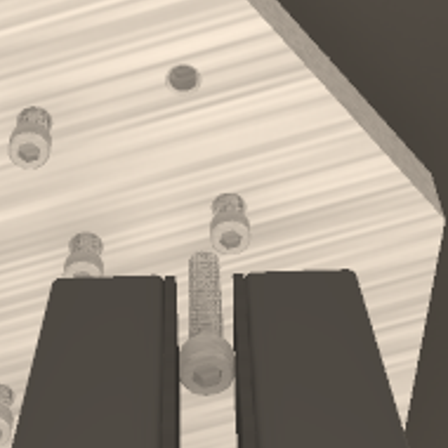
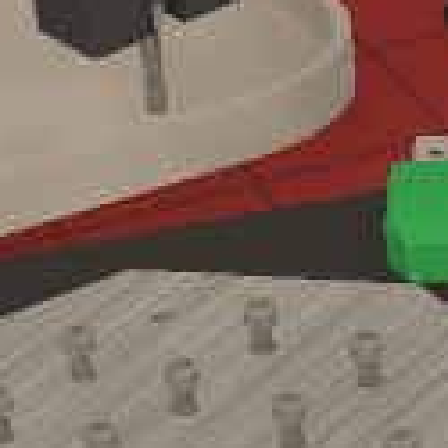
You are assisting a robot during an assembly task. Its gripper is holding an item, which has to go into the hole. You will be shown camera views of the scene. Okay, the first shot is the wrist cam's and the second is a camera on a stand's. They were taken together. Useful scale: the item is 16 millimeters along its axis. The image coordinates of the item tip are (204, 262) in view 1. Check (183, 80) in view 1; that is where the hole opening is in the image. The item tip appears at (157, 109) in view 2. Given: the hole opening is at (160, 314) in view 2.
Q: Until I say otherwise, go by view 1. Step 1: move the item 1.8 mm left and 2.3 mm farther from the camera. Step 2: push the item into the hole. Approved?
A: Not yet. That move goes the wrong way. Shift the item 1.8 mm left and 2.3 mm closer to the camera. Then slide it straight in.
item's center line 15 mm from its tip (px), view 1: (206, 366)
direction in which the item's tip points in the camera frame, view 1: [-0.04, -0.42, 0.90]
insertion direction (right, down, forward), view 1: [-0.04, -0.42, 0.90]
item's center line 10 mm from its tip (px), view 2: (150, 45)
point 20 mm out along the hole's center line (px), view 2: (146, 189)
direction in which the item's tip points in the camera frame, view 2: [0.11, 0.92, 0.37]
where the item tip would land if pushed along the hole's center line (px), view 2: (180, 315)
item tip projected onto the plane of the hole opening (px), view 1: (199, 97)
